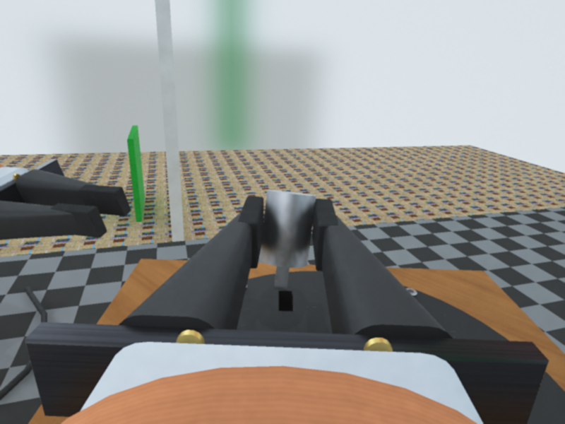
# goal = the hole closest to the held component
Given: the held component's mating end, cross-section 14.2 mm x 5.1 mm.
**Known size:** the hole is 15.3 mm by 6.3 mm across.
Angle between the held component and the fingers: 106°
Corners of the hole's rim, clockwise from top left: (278, 290), (292, 291), (293, 311), (279, 310)
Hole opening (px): (285, 300)

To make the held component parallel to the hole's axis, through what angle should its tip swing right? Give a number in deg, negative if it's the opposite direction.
4

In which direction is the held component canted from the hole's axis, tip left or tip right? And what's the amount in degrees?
Left, 4°

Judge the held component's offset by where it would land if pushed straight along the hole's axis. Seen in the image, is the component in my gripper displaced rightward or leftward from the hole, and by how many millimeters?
Leftward, 2.7 mm
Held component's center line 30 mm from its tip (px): (289, 214)

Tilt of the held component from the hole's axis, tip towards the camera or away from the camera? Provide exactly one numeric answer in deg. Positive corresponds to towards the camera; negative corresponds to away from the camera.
18
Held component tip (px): (280, 285)
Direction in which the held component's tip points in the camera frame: [-0.12, 0.99, 0.08]

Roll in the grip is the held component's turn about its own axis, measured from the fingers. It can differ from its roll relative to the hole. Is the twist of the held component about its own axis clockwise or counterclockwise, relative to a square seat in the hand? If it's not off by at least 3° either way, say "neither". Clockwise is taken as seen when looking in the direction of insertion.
neither

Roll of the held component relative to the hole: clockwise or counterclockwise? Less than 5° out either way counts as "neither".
neither

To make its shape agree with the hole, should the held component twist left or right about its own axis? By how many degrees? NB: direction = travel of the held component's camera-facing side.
Right, 3°
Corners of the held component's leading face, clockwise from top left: (275, 281), (285, 282), (285, 290), (274, 289)

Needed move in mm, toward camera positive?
-11.2 mm
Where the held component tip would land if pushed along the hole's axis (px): (278, 315)
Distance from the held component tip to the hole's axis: 11.5 mm
